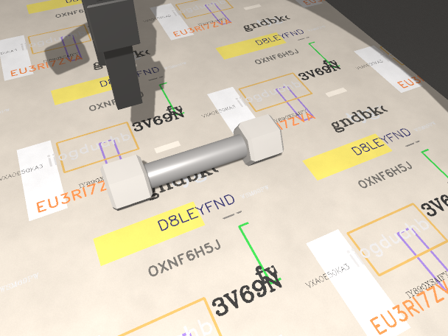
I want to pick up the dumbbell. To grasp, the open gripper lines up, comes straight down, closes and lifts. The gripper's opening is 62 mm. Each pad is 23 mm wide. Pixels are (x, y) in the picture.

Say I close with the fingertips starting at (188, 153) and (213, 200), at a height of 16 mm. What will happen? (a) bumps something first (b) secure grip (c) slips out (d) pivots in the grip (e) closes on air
b
